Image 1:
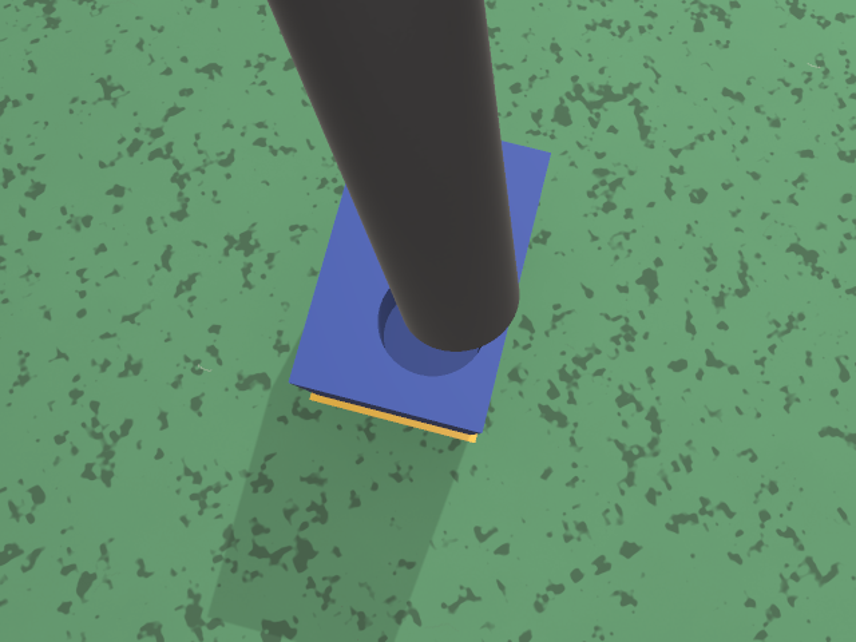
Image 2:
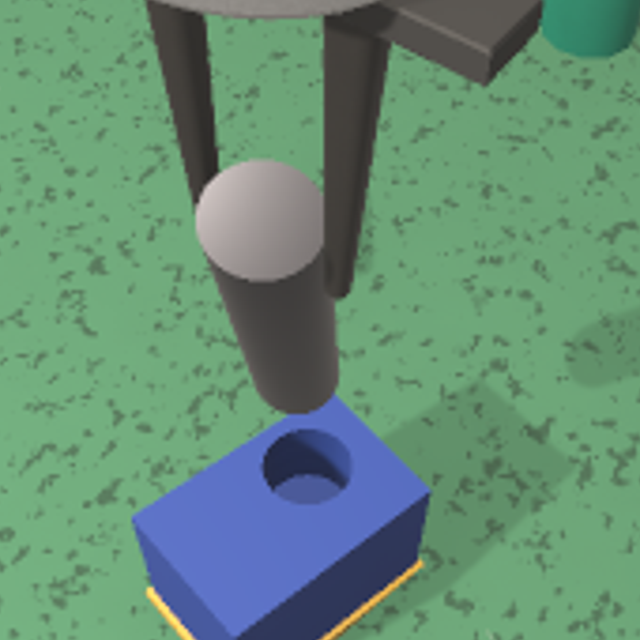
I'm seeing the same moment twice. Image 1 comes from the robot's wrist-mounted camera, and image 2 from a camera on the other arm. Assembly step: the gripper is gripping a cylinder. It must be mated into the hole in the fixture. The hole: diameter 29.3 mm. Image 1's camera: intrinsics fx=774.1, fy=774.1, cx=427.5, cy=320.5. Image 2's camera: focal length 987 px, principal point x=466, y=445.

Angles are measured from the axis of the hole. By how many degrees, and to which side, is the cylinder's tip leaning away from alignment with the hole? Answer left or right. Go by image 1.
9 degrees, right

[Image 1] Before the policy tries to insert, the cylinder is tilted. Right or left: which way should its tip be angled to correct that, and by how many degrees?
Left, 9 degrees

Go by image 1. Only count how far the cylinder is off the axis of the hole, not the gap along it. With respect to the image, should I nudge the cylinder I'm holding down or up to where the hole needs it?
up

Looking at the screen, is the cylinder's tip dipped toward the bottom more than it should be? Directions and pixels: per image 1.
Yes

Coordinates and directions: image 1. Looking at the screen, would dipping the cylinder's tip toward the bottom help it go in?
No

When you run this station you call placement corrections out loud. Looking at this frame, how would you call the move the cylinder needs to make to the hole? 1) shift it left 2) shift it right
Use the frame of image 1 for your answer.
1
